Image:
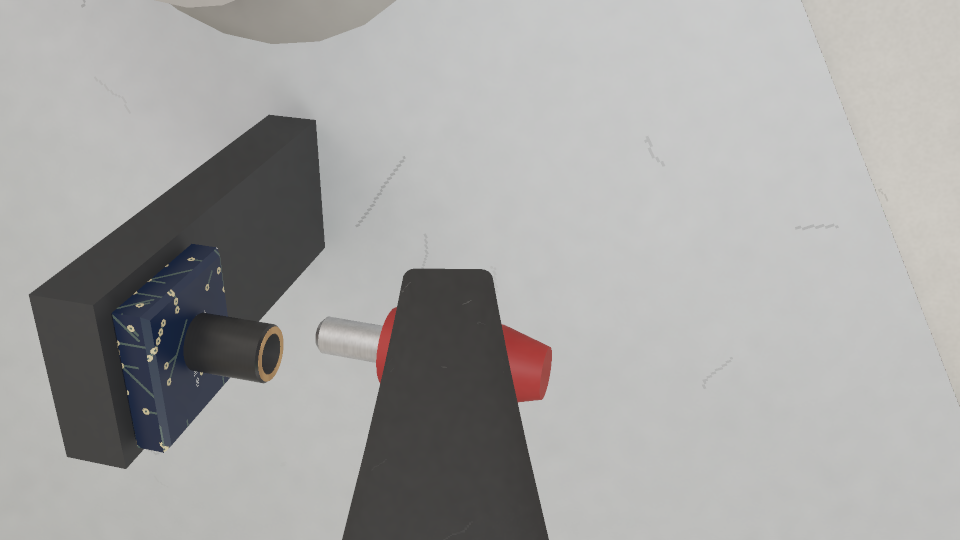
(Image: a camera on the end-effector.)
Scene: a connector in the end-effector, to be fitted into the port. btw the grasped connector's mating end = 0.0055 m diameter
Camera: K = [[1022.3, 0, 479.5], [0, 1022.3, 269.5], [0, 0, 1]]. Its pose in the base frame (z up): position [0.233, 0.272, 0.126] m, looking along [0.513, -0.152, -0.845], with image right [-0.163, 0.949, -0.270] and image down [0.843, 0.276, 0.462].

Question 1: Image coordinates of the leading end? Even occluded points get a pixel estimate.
(320, 334)

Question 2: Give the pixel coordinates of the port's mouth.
(271, 354)

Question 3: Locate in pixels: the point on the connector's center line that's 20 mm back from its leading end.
(449, 356)

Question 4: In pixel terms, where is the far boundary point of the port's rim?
(279, 355)

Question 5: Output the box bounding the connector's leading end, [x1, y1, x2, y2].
[315, 321, 326, 346]

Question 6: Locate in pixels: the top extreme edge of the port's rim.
(274, 333)

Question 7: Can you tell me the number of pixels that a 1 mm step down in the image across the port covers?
6.7

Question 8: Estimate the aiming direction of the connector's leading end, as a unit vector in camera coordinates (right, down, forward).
[-0.96, -0.15, 0.24]

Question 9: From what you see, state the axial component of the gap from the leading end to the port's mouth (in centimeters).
0.8

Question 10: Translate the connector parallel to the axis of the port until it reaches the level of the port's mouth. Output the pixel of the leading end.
(273, 326)

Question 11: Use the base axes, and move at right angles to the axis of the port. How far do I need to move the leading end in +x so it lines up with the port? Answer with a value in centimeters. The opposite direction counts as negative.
0.4

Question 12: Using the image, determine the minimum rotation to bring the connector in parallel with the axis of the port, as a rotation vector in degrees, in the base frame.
[-1, 0, 0]

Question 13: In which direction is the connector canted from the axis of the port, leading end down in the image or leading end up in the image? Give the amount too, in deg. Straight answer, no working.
0.5 degrees up

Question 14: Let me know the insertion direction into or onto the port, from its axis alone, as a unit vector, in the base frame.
[0.16, -0.99, 0.00]

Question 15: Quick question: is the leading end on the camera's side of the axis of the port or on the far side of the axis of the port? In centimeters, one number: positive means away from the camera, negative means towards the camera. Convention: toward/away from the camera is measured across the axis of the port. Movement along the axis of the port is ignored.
-0.1
